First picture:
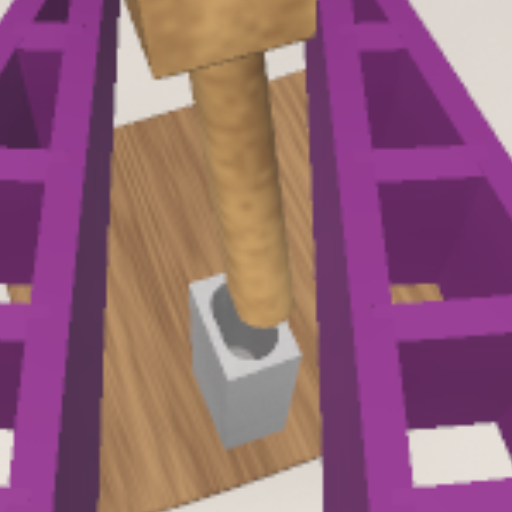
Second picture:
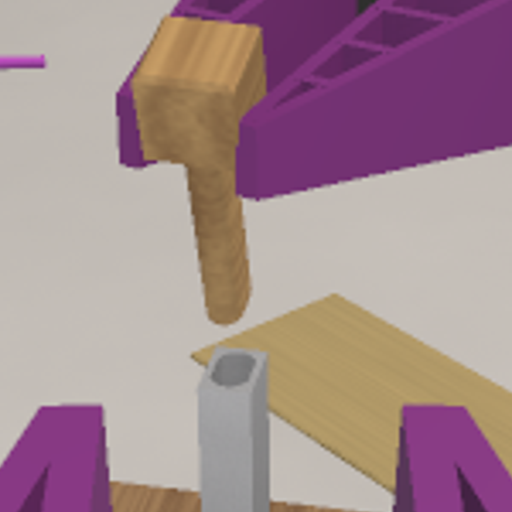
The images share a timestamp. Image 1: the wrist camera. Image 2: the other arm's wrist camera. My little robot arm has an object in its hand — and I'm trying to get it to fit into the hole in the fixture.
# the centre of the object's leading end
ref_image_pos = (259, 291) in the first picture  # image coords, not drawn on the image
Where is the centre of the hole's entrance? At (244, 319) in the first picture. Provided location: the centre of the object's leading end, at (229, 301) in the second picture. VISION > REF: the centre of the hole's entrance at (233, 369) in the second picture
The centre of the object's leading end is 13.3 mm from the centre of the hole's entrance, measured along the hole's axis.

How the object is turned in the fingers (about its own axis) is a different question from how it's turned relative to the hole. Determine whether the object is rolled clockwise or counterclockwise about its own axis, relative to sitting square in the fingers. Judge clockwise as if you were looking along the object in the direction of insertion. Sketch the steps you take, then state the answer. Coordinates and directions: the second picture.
Across its tip, its midline runs from (211, 298) to (247, 303)
Square in the fingers, that would run from (213, 294) to (245, 307)
So it's rolled about 15° counterclockwise
=> Counterclockwise
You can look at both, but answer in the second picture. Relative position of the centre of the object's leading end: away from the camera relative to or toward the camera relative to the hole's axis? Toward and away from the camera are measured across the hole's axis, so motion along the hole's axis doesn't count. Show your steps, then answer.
The second picture: tip at (229, 301), hole at (233, 369)
The first picture: tip at (259, 291), hole at (244, 319)
Let g be the gap along the axis, d the offset away from the second picture's camera, and s the offset to the right in the second picture
s ≈ -0.4 mm
In the second picture it looks 12.4 mm out along the axis: 0.85 g + 0.53 d = 12.4
In the first picture it looks 3.6 mm out along the axis: 0.36 g - 0.73 d - 0.59 s = 3.6
Solving: g = 13.4 mm, d = 2.0 mm
=> Away
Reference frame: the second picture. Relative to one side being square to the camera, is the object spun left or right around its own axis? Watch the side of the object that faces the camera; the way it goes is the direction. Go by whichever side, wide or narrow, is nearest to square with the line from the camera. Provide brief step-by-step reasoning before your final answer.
Across its tip, its midline runs from (211, 298) to (247, 303)
Square to the camera, that would run from (210, 303) to (248, 298)
So it's rolled about 22° left
=> Left
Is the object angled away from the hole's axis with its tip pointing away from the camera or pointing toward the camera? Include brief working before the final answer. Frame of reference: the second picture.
If it were straight, the object would be seen about 61° from end-on
It's seen about 42° from end-on
Its upper end leans 61 - 42 = 19° toward the camera, so its tip points away from the camera
=> Away
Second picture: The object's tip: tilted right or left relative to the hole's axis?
Right
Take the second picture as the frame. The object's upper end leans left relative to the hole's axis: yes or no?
Yes
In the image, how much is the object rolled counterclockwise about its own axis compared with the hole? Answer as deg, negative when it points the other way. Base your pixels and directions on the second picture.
-4
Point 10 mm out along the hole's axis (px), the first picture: (246, 291)
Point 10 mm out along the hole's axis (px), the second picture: (232, 322)
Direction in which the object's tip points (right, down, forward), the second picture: [0.08, 0.72, 0.69]
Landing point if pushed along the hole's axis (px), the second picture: (230, 363)
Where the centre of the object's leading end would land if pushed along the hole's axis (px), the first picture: (255, 329)
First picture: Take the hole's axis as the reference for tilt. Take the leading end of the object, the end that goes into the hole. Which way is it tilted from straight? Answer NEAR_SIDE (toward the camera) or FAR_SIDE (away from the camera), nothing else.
NEAR_SIDE
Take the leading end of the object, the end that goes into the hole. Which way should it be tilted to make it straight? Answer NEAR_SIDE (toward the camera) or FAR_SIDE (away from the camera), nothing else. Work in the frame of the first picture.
FAR_SIDE
